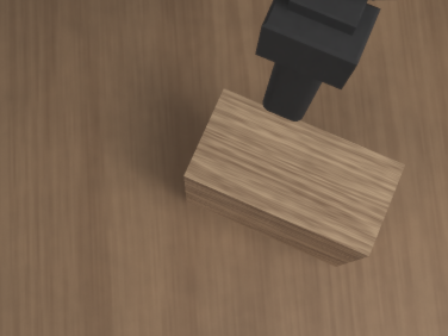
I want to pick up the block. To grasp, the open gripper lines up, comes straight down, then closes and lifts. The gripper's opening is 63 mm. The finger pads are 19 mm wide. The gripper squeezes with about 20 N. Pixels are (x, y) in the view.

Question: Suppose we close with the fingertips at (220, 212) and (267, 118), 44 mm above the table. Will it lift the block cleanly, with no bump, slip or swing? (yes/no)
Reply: yes
